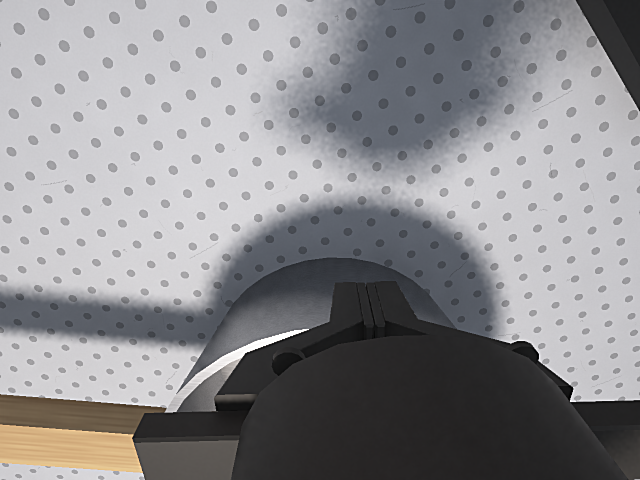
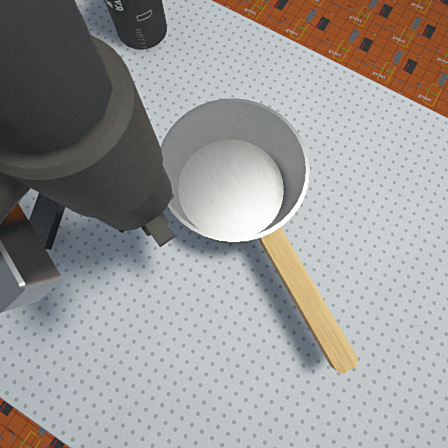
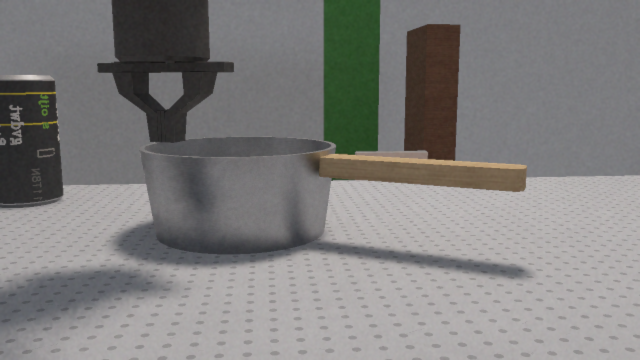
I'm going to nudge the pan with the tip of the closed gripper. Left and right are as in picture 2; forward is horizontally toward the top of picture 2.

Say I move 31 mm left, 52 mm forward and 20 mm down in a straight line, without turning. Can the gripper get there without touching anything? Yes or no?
Yes
